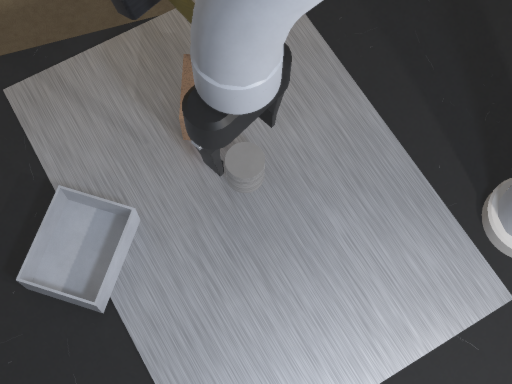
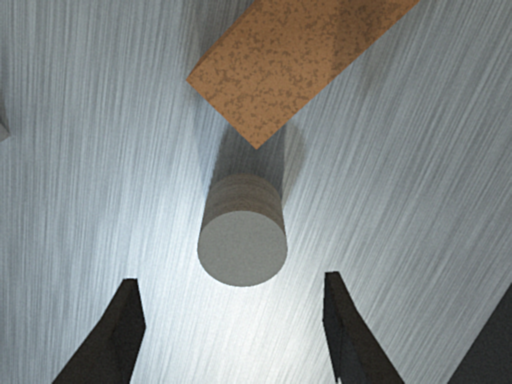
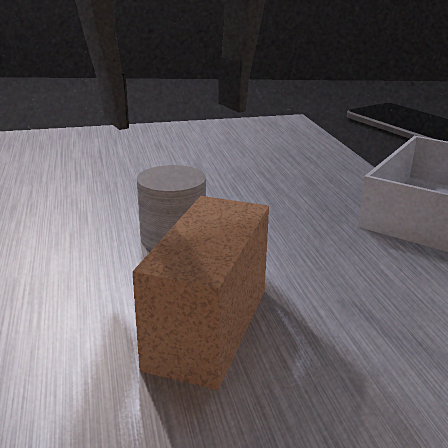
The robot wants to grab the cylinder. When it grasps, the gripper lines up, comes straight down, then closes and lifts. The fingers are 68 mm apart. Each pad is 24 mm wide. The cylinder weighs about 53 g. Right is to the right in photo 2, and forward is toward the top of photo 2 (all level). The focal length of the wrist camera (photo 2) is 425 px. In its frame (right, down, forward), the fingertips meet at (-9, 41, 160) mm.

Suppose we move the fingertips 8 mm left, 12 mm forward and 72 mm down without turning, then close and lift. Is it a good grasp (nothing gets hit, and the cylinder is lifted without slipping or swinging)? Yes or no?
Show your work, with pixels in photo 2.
Open fingertips: (155, 191) and (287, 187)
Their height above the table: 10 mm
Way in: clear.
The fingers overlap it by 32 mm from their tips.
Width at the pads: 39 mm
Once gripped, the pads press on it about 15° from head-on.
Weight: about 53 g
Center of mass: (242, 227), 14 mm horizontally from the middle of where it's gripped
The pads can hold that.
Answer: Yes

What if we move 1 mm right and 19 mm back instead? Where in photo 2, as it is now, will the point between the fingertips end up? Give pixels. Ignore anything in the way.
(237, 337)

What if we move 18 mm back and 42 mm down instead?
(236, 272)

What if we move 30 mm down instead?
(235, 255)

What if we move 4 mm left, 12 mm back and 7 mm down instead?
(223, 312)

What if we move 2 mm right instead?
(238, 300)

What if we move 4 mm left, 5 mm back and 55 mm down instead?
(228, 234)

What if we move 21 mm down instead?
(234, 267)

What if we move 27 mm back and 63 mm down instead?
(237, 261)
